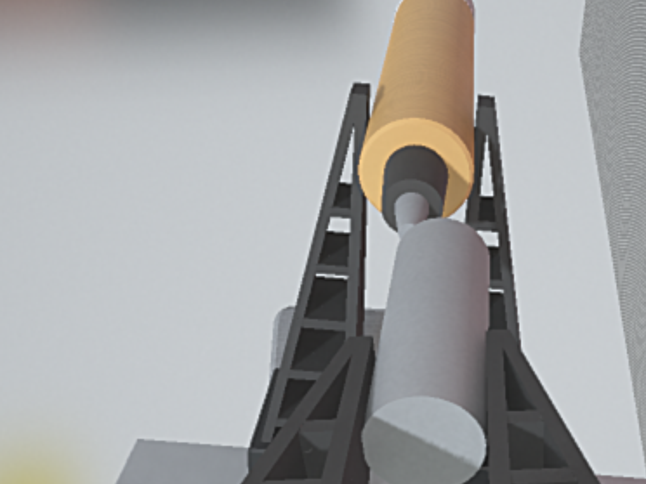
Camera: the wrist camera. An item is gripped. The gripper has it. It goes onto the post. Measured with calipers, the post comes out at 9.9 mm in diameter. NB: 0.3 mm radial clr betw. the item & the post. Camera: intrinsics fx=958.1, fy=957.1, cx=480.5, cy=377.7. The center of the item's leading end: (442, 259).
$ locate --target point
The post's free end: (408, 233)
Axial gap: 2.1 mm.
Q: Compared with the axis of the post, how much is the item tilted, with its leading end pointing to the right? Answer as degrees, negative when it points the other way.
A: 1
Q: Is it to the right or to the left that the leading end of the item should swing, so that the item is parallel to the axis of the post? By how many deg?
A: Left, 1 deg
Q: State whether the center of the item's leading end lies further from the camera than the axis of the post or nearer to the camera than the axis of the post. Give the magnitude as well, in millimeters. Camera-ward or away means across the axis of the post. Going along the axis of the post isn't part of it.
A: Further, 2.4 mm
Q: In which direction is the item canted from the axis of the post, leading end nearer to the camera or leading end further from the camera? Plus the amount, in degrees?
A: 0 deg
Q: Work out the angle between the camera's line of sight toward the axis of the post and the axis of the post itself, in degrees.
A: 27 deg
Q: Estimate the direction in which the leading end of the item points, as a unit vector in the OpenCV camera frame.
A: [0.02, -0.58, 0.81]
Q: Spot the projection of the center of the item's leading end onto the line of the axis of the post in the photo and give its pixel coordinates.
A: (408, 240)
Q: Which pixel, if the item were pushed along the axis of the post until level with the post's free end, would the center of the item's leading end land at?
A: (443, 252)
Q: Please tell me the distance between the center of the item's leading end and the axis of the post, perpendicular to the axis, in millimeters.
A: 5.4 mm
